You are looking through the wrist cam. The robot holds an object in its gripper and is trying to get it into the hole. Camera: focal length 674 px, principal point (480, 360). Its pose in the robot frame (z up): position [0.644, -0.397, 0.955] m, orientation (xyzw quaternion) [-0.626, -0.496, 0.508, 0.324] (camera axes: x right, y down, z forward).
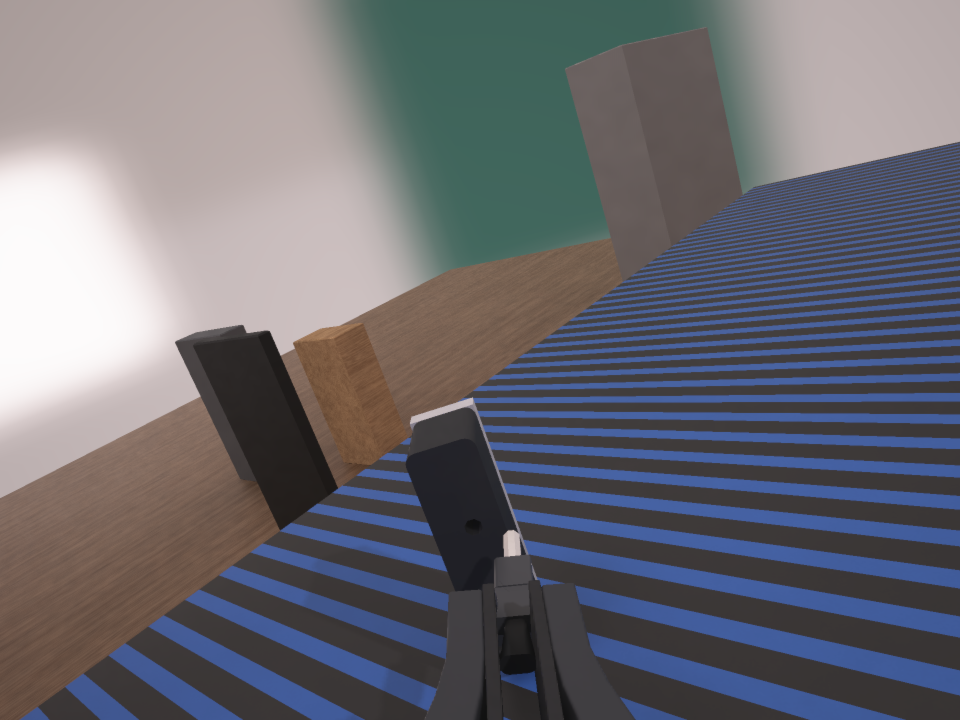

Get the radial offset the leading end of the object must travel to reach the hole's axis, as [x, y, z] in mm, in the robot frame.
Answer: [0.2, -9.4, 0.1]
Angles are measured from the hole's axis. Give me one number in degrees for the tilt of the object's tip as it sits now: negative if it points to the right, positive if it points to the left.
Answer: -2°
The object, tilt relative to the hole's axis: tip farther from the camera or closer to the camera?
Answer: Farther
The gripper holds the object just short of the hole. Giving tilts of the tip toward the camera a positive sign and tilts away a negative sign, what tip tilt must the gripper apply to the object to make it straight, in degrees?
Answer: +2°
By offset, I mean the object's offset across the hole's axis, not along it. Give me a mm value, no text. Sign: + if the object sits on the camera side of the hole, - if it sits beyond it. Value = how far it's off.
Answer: 2.4
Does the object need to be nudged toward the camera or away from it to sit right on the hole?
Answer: Away from it
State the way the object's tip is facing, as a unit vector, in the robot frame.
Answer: [-1.00, 0.00, -0.03]
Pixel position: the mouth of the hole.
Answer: (473, 527)
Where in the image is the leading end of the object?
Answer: (511, 536)
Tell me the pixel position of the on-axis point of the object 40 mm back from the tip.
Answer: (517, 652)
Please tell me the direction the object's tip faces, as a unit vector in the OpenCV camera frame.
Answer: [0.02, -0.26, 0.97]
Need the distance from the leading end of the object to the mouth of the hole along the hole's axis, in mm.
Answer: 9.1 mm
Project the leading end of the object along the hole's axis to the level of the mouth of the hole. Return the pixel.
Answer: (509, 516)
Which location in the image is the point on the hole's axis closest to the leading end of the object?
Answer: (473, 547)
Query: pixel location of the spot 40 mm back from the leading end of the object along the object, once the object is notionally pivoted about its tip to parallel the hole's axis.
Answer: (523, 657)
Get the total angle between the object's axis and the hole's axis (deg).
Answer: 2°
